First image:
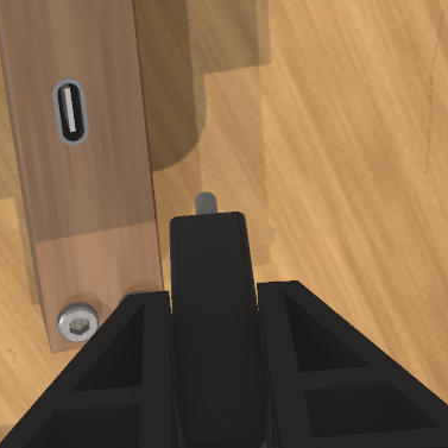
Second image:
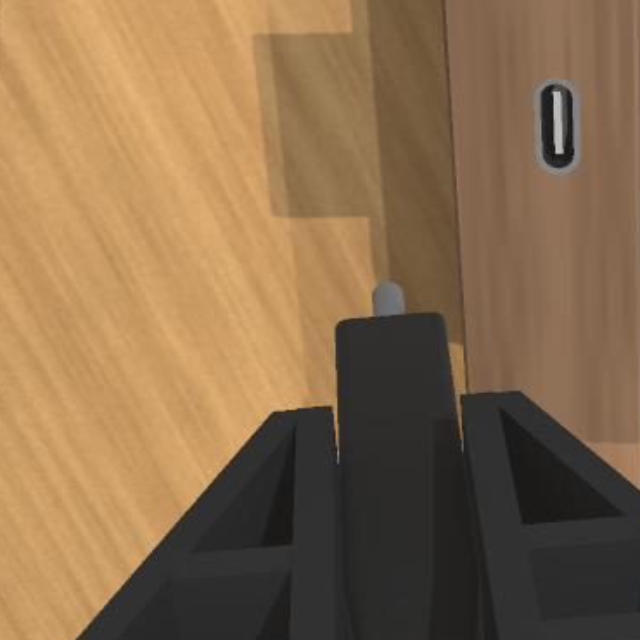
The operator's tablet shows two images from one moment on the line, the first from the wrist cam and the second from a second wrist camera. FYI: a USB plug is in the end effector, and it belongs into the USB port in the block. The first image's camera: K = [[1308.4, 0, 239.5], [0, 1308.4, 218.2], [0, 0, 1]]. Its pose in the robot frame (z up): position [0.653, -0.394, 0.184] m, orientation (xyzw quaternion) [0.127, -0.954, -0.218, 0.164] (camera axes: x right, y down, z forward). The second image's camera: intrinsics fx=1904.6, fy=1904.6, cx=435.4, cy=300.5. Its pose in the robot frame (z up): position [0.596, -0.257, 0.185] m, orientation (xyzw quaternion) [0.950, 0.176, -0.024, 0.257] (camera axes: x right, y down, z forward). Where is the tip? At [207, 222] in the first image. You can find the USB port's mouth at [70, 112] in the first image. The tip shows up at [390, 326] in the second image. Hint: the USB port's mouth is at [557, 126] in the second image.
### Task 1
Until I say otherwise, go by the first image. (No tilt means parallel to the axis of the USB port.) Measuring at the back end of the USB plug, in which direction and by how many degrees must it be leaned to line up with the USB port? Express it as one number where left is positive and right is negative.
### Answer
-11°
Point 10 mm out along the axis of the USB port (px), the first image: [81, 141]
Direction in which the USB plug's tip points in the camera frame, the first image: [-0.06, -0.48, 0.88]
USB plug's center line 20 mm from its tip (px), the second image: [401, 463]
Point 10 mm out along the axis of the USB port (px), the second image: [548, 169]
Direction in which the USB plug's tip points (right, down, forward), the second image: [-0.06, -0.48, 0.88]
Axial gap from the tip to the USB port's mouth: 38.7 mm
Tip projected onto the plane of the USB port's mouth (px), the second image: [451, 132]
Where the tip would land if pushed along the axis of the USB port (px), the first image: [142, 96]
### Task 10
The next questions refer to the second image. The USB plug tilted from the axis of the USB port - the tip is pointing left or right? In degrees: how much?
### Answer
11 degrees left
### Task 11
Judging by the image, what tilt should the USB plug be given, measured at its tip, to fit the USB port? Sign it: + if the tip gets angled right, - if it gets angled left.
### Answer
11°
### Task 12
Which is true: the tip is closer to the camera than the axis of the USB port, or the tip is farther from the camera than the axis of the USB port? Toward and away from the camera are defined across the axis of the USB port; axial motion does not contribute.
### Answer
Farther
